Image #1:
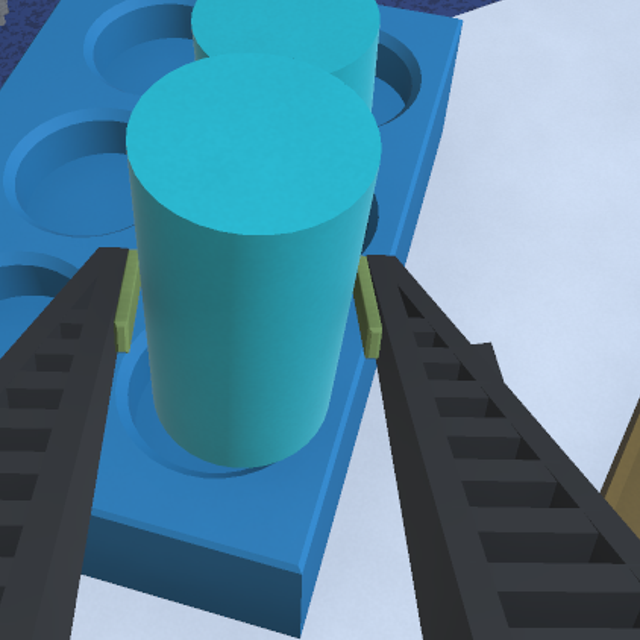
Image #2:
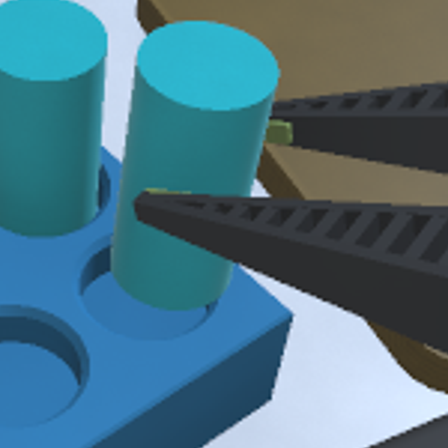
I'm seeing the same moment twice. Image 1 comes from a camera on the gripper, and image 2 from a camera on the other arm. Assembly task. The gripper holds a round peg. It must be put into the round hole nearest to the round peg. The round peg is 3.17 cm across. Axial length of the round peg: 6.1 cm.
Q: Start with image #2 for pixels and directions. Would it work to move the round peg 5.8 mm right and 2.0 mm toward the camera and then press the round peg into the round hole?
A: Not yet. That move goes the wrong way. Swing the round peg's tail end 4 degrees toward the camera, pivoting on its bottom. Move the round peg 5.8 mm left and 2.0 mm toward the camera. Then guide it straight in.
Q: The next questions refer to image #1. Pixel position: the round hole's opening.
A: (220, 383)
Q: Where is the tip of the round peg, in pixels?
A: (241, 387)
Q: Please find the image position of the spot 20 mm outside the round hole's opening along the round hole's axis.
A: (212, 321)
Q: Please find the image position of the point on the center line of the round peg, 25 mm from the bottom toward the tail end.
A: (245, 306)
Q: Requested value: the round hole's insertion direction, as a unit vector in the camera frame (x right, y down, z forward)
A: [0.01, 0.55, 0.84]
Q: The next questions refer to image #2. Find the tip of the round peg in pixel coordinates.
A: (170, 266)
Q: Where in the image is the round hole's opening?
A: (146, 283)
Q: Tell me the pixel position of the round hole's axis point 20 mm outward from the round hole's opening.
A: (152, 228)
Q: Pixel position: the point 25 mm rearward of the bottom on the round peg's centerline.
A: (184, 190)
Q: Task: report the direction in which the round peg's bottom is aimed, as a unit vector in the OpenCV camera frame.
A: [-0.10, 0.57, 0.81]
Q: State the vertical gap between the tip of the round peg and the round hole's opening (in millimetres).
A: 5.4
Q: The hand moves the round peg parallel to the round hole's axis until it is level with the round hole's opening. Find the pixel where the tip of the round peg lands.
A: (168, 280)
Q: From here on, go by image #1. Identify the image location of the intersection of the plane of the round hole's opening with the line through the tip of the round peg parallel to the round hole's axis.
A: (243, 402)
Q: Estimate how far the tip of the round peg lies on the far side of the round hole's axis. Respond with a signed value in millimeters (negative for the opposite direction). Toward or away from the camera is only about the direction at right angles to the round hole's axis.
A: -4.7
